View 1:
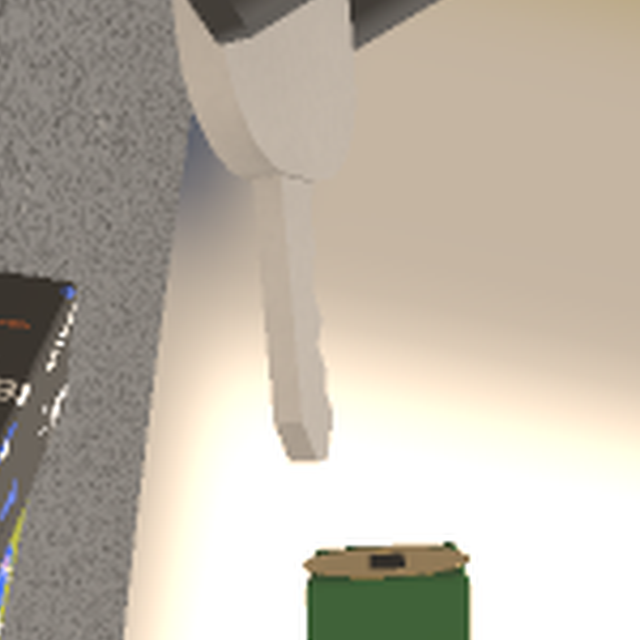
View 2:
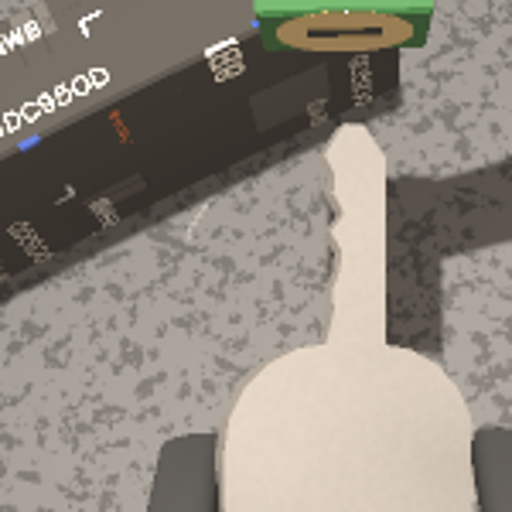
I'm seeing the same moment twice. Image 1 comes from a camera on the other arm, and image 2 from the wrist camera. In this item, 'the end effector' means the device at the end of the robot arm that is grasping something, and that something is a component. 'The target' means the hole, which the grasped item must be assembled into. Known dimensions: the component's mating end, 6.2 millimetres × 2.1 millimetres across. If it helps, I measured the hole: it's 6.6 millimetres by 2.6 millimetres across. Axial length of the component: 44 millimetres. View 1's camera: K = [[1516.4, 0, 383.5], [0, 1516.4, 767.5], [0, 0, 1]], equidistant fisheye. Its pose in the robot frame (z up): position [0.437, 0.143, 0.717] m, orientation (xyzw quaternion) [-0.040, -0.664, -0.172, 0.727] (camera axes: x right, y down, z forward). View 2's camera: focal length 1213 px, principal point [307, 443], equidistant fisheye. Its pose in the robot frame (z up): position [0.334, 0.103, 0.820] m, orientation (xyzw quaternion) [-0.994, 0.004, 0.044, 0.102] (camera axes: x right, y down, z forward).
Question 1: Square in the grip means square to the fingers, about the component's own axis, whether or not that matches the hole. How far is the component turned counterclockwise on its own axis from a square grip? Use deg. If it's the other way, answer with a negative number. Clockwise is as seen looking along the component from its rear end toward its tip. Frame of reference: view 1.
-19.5
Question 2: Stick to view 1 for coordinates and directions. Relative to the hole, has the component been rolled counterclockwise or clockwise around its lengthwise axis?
Clockwise
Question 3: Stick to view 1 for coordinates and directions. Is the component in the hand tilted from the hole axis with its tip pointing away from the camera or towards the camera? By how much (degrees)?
Towards, 1.7°
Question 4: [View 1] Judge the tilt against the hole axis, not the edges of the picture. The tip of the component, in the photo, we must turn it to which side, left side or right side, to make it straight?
left
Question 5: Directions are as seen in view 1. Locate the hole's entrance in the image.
[386, 561]
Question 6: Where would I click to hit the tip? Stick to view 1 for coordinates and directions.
[308, 461]
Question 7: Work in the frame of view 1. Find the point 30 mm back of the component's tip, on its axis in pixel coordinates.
[273, 43]
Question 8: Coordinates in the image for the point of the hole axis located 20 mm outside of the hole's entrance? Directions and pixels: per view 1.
[374, 281]
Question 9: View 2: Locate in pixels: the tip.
[350, 126]
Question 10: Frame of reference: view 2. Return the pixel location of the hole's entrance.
[344, 32]
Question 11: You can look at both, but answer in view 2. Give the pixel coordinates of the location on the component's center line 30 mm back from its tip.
[348, 454]
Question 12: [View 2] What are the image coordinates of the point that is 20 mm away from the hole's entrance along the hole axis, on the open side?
[350, 254]
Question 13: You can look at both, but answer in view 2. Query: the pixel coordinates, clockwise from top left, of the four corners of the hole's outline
[306, 28], [382, 27], [381, 35], [307, 37]
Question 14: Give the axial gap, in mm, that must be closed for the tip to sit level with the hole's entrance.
7 mm
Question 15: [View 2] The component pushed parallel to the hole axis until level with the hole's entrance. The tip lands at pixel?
[348, 48]
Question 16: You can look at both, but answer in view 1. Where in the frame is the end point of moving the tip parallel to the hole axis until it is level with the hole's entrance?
[314, 565]
